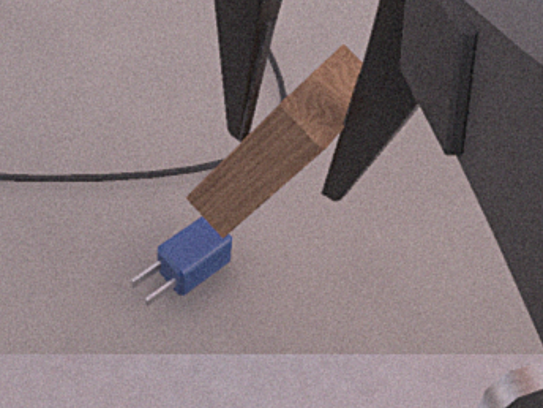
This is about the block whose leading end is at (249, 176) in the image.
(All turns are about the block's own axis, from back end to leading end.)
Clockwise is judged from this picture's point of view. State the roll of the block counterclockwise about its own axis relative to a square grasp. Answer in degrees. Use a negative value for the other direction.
-25
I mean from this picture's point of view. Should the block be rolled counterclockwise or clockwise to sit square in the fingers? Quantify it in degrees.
counterclockwise, 25°
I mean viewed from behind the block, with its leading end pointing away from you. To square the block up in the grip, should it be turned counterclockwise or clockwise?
clockwise
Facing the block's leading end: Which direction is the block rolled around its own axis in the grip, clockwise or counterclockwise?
clockwise
